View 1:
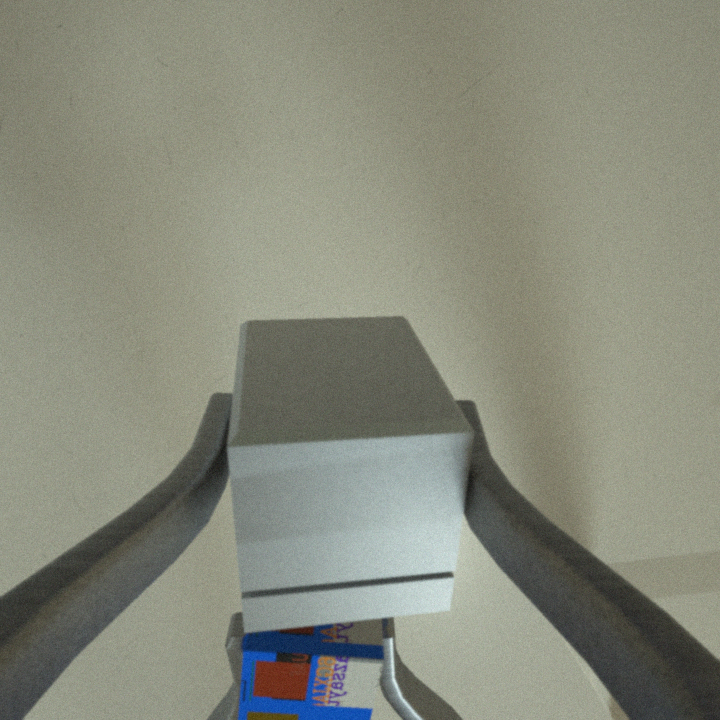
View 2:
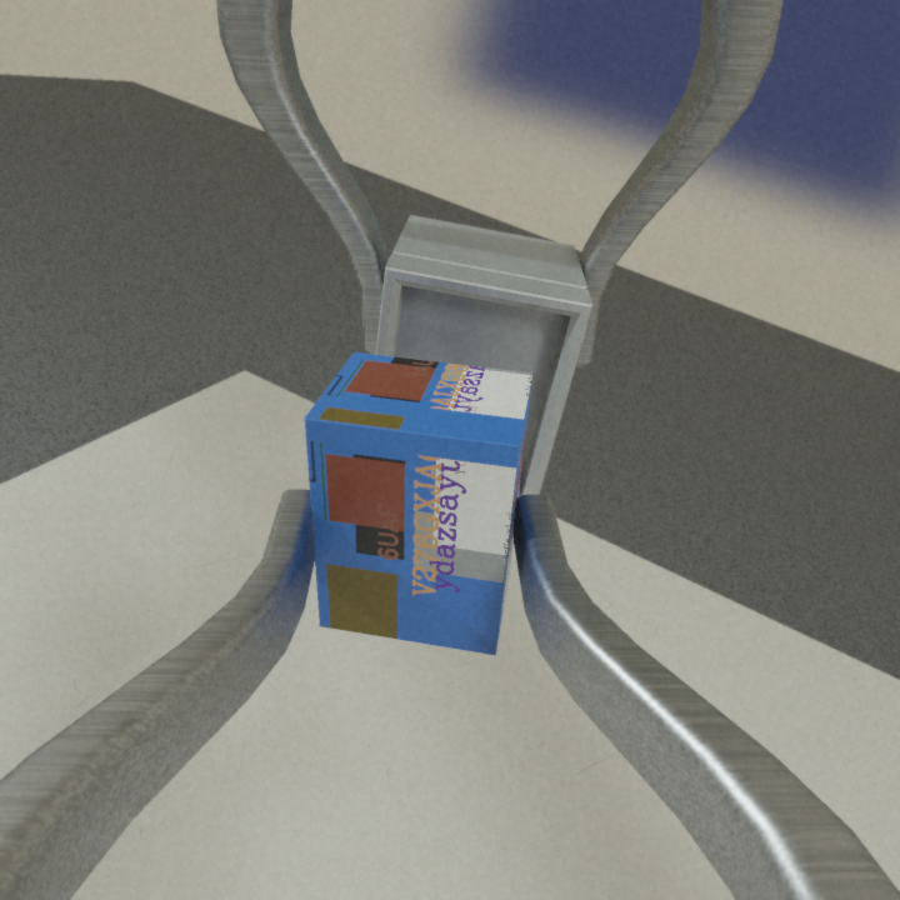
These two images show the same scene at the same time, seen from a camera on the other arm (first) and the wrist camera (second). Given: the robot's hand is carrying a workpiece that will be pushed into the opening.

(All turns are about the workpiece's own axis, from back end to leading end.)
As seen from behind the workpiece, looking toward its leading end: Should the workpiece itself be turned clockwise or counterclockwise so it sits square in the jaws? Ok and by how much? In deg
0°
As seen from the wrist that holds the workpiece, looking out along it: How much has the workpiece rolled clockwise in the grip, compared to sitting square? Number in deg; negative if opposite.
0
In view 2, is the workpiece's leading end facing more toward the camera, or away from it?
away
